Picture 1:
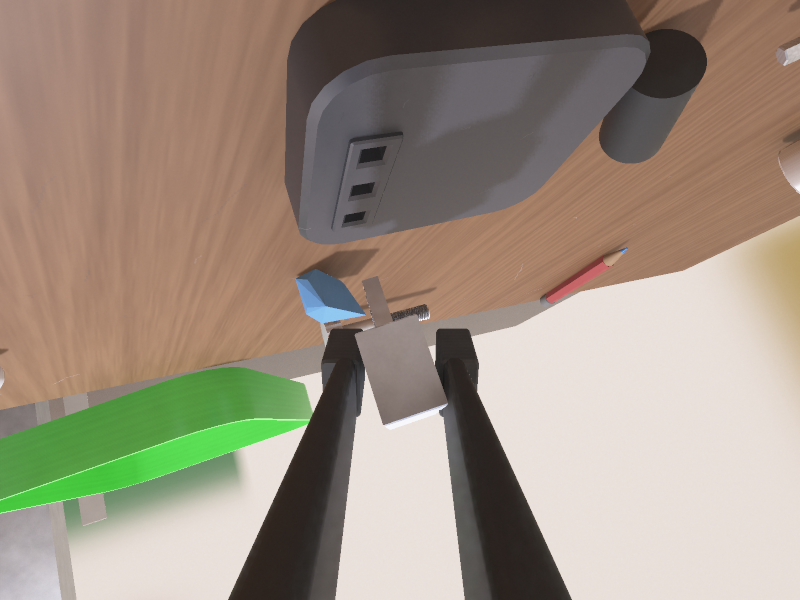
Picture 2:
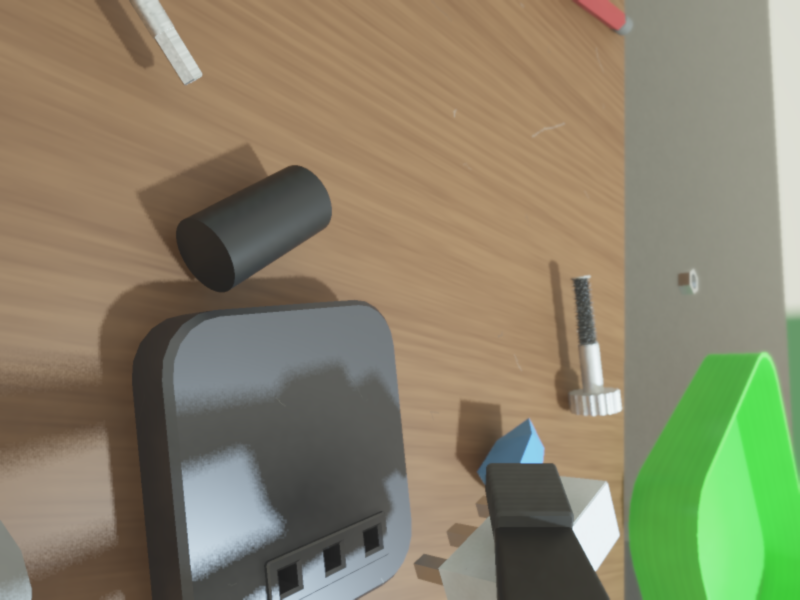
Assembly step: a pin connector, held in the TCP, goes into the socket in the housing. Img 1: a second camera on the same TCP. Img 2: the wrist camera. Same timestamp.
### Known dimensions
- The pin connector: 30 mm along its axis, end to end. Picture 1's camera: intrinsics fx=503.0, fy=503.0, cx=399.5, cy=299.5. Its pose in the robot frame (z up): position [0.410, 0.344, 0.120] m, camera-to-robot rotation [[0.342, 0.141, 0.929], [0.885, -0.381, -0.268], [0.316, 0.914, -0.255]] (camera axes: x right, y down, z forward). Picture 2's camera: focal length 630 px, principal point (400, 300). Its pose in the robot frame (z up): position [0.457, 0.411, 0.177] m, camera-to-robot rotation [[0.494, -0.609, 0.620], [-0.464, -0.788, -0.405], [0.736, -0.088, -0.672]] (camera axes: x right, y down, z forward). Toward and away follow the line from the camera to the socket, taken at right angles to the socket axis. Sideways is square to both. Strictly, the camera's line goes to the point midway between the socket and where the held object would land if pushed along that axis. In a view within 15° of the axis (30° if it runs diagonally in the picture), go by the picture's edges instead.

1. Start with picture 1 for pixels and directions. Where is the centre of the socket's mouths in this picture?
(363, 191)
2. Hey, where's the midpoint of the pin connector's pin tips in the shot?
(373, 296)
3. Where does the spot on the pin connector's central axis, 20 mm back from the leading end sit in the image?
(399, 375)
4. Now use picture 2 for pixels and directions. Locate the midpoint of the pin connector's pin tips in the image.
(452, 534)
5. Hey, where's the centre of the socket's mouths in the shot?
(334, 558)
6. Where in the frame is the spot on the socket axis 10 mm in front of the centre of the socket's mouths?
(366, 567)
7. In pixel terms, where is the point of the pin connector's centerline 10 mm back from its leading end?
(489, 541)
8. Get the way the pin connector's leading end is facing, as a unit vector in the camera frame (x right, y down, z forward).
[-0.74, 0.09, 0.67]
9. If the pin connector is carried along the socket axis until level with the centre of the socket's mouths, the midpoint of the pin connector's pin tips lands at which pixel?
(400, 523)
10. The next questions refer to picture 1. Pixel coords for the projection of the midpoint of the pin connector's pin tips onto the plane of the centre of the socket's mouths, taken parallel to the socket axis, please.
(353, 236)
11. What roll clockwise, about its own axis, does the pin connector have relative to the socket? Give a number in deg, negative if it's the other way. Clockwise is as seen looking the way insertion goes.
-13.9
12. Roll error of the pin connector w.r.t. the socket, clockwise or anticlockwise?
anticlockwise
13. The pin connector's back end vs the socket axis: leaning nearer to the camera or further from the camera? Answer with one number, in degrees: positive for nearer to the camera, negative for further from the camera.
0.0
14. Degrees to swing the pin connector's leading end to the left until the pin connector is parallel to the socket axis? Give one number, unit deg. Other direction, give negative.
0.0
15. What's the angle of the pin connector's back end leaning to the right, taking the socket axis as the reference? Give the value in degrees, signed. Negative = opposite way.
0.0
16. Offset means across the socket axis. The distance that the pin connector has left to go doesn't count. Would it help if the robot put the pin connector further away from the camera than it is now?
No
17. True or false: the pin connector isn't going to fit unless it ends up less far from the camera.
True
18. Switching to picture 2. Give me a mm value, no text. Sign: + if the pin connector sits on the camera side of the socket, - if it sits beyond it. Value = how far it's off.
-18.6
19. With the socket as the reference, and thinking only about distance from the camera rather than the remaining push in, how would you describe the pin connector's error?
Further from the camera than the target
